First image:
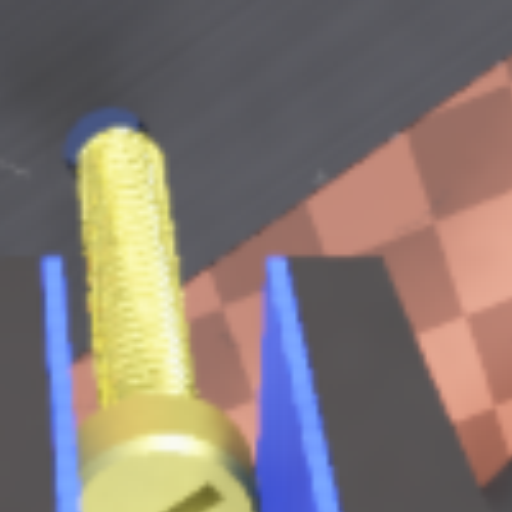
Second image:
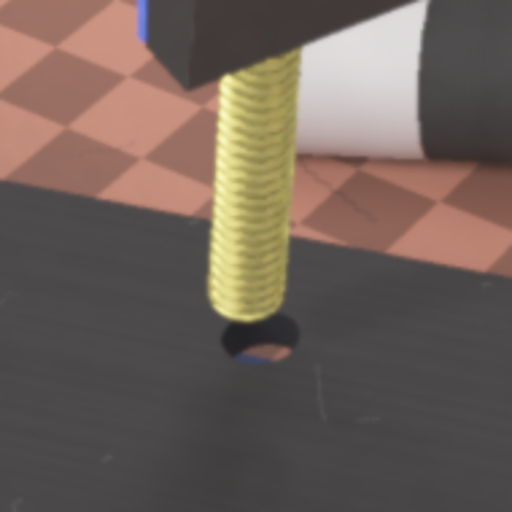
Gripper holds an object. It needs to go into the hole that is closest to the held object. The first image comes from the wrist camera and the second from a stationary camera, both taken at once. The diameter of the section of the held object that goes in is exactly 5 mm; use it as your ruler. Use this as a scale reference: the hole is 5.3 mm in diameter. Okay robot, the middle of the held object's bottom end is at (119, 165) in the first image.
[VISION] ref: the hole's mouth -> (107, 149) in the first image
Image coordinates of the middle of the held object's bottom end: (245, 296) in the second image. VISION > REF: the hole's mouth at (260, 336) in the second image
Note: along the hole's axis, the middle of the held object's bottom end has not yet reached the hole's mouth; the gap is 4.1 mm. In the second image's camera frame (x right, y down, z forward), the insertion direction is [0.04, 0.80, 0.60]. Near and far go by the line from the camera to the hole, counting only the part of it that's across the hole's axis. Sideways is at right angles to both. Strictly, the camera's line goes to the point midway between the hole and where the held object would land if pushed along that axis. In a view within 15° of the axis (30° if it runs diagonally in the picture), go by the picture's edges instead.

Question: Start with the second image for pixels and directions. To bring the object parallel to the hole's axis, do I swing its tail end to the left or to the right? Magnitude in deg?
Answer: Left, 7.7°
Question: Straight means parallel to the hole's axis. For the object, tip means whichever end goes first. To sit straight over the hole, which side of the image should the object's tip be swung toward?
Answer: Right
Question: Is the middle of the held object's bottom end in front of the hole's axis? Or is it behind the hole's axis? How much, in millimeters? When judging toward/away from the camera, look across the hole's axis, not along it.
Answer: In front, 0.5 mm
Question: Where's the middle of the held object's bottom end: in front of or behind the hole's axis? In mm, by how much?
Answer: In front, 0.5 mm
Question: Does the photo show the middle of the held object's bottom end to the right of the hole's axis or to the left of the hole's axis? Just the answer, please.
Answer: Left
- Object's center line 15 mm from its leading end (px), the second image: (257, 128)
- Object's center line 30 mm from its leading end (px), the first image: (154, 458)
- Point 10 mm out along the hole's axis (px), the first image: (143, 220)
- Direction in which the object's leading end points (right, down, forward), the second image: [-0.11, 0.74, 0.66]
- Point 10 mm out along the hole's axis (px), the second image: (246, 220)
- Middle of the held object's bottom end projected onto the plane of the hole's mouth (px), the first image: (105, 137)
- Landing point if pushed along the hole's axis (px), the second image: (251, 343)
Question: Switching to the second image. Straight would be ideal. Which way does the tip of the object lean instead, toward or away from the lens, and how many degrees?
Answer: Away from the lens, 5.7°
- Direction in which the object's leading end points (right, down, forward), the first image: [0.00, -0.42, 0.91]
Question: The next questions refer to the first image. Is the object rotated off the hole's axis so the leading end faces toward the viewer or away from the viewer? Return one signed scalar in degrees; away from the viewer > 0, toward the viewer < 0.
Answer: -0.1
